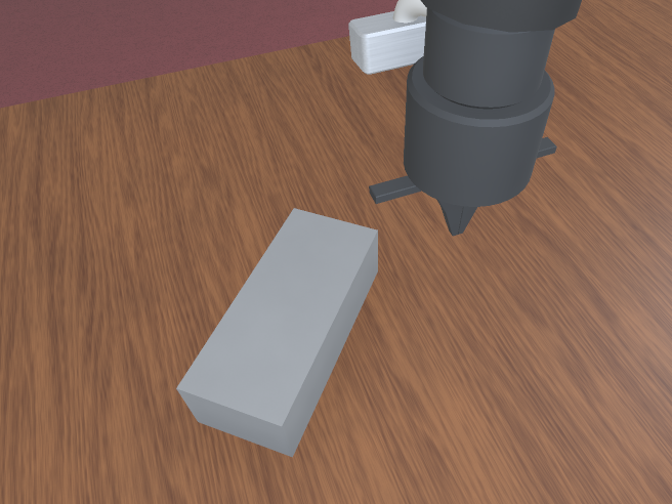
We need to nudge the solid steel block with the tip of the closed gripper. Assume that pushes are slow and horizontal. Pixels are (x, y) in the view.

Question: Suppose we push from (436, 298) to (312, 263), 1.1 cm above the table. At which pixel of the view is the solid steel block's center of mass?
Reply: (293, 320)

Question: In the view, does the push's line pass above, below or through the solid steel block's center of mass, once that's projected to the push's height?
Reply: Above it

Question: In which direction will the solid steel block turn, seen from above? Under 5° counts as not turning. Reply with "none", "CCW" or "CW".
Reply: CCW
